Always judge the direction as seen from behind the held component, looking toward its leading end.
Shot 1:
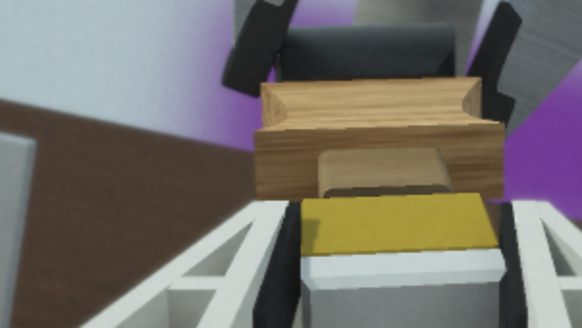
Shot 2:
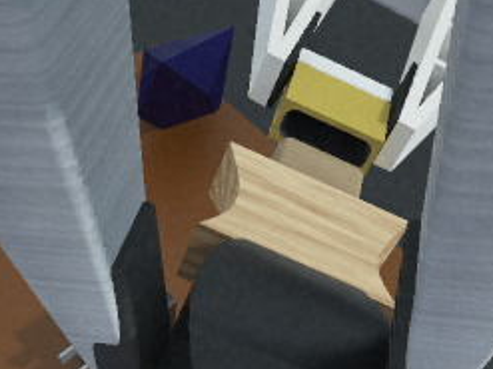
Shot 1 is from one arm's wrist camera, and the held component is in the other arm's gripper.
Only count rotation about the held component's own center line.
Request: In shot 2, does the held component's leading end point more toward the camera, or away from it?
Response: Away
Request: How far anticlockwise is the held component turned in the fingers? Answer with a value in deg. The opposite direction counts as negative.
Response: -23
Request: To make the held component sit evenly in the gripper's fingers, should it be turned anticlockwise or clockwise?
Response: Anticlockwise
